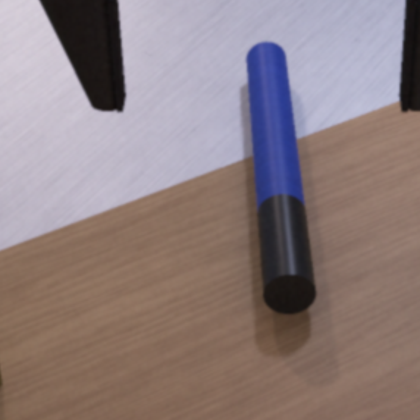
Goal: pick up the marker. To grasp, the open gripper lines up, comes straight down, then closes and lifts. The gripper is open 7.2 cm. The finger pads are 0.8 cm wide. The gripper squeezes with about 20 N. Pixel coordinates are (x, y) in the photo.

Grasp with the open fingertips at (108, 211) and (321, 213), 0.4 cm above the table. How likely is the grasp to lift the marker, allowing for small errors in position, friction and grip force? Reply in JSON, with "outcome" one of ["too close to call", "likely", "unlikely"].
{"outcome": "likely"}
